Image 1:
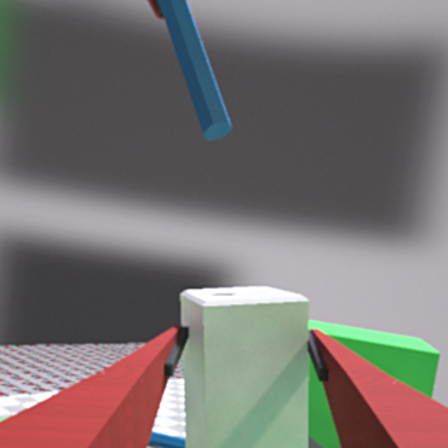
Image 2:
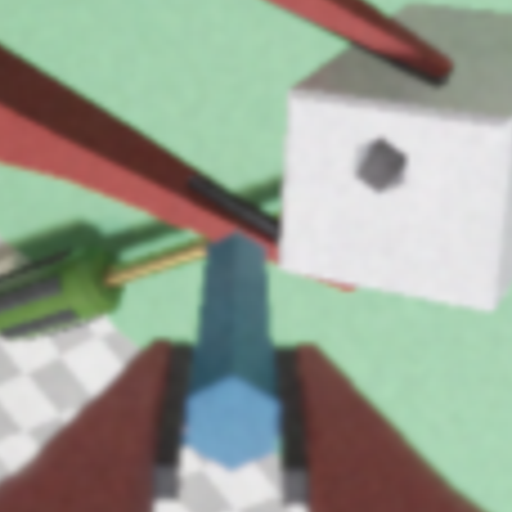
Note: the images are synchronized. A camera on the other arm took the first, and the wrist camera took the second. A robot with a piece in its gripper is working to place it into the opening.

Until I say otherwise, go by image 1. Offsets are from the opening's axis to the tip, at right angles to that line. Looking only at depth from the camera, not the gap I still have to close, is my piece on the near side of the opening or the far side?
It's on the near side.
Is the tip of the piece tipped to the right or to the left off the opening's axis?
Right
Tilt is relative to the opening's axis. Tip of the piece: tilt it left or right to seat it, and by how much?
Left by 16°
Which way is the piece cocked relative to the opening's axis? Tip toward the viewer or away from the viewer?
Toward
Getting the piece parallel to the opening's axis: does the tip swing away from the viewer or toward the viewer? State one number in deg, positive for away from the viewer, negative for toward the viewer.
20
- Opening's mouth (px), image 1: (222, 294)
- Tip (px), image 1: (217, 131)
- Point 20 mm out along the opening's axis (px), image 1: (221, 237)
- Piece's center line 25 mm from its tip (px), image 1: (195, 68)
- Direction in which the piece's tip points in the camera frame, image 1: [0.29, 0.93, -0.21]
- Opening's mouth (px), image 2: (380, 165)
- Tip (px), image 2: (235, 263)
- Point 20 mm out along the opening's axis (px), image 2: (340, 202)
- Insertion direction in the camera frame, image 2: [0.49, -0.36, 0.79]
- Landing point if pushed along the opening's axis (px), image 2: (358, 153)
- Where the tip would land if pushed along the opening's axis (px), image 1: (221, 295)
